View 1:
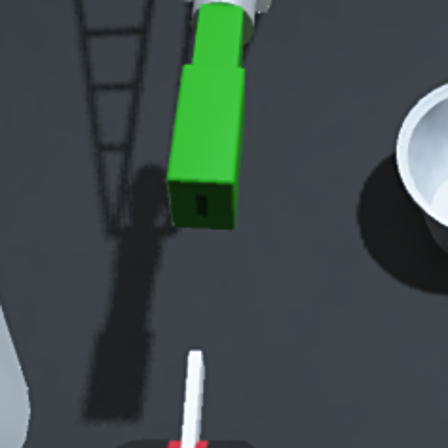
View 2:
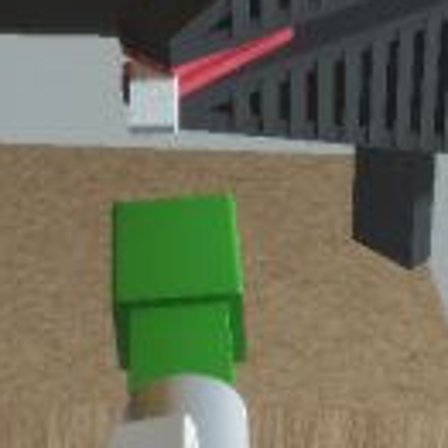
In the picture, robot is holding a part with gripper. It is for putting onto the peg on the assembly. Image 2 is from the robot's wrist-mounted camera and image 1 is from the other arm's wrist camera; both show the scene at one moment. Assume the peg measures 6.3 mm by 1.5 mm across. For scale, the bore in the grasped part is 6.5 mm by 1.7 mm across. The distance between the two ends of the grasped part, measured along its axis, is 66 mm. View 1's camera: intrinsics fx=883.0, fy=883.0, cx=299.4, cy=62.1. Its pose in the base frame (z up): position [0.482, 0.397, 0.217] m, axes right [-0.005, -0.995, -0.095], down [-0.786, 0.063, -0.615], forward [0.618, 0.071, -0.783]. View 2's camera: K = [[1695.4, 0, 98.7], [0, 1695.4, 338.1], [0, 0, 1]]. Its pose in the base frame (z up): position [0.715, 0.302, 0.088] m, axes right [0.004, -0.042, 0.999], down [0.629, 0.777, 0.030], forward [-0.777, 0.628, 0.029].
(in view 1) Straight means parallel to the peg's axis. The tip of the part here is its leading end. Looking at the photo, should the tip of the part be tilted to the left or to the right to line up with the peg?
To the right.

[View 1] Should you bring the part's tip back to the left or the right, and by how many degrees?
The right, 1.6°

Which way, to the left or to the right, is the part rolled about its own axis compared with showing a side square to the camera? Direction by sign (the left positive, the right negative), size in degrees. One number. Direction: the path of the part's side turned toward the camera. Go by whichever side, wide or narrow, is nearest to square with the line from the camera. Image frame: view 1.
5.3

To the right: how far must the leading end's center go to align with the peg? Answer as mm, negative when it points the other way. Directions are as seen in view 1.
1

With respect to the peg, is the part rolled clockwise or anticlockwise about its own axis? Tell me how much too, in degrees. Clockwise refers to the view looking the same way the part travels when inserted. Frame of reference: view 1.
anticlockwise, 2.0 deg

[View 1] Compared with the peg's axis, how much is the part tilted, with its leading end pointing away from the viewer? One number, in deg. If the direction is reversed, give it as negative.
2.1

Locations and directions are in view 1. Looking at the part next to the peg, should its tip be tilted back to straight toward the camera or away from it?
Its tip should be tilted back toward the camera.

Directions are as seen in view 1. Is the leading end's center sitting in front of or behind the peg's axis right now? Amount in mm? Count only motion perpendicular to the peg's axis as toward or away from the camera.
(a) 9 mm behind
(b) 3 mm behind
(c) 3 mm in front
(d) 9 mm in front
c

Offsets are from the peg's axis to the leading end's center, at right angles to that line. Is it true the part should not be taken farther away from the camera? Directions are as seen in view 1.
No

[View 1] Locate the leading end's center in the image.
[201, 206]

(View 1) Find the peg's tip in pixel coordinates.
[197, 360]

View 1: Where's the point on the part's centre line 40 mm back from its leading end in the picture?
[224, 6]

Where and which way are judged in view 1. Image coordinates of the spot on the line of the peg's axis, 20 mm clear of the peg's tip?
[207, 229]

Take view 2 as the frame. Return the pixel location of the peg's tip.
[152, 129]

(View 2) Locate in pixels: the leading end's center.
[174, 230]

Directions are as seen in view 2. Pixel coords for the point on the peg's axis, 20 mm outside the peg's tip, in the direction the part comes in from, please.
[150, 215]

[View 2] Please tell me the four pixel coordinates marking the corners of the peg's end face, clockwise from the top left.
[128, 125], [176, 123], [177, 133], [129, 135]

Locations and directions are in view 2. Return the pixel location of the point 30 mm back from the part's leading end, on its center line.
[182, 383]

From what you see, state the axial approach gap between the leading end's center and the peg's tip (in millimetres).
22 mm

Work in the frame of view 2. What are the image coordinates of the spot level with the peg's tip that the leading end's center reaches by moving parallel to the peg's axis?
[175, 133]

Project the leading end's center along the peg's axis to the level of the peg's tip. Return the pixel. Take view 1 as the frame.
[190, 351]

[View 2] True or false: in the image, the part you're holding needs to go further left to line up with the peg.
True

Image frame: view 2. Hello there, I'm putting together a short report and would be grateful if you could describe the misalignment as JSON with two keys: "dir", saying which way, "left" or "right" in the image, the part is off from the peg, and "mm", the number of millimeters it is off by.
{"dir": "right", "mm": 3}
